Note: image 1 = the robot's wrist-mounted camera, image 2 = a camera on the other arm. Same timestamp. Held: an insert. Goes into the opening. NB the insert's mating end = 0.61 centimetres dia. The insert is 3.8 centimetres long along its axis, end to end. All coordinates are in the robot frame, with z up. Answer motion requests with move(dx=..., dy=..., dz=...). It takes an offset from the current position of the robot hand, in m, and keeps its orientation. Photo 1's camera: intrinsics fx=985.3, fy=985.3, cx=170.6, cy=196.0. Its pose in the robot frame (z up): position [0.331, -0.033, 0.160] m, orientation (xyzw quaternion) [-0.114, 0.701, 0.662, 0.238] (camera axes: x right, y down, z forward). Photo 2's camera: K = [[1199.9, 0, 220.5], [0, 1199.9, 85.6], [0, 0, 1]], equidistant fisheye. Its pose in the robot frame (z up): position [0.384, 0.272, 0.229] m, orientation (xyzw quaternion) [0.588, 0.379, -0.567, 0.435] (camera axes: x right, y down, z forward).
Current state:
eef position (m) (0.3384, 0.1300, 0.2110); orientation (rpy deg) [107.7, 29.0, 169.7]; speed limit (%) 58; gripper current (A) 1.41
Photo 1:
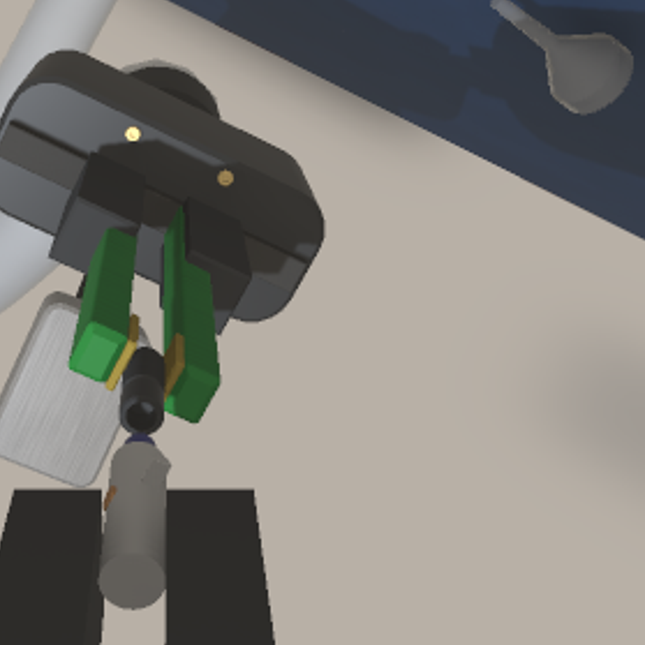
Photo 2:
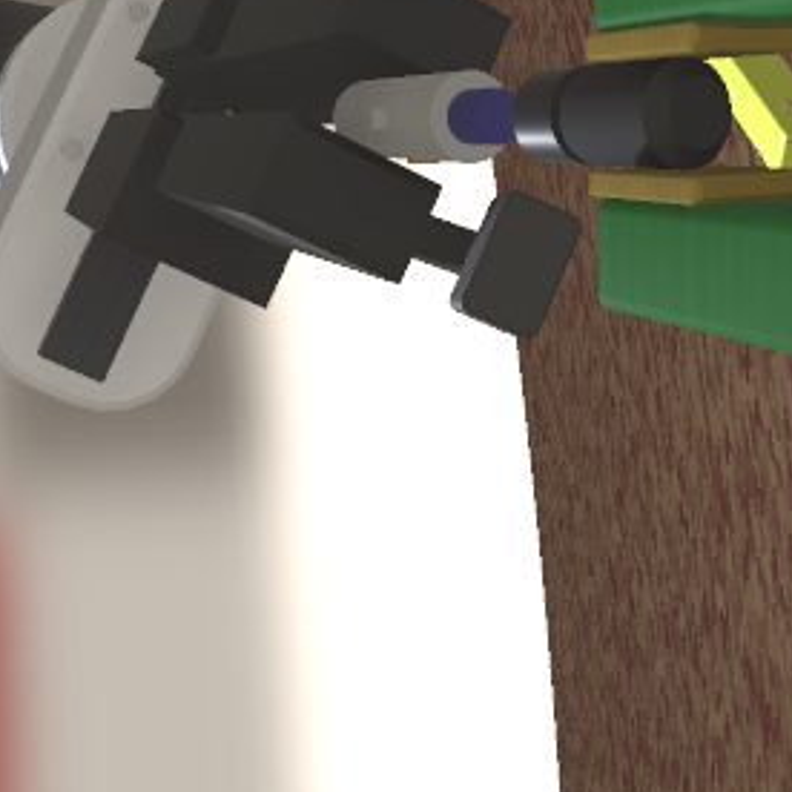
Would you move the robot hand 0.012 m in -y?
move(dx=0.0000, dy=-0.0120, dz=0.0000)
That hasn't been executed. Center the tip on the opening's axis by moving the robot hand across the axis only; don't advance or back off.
move(dx=0.0000, dy=0.0000, dz=0.0000)
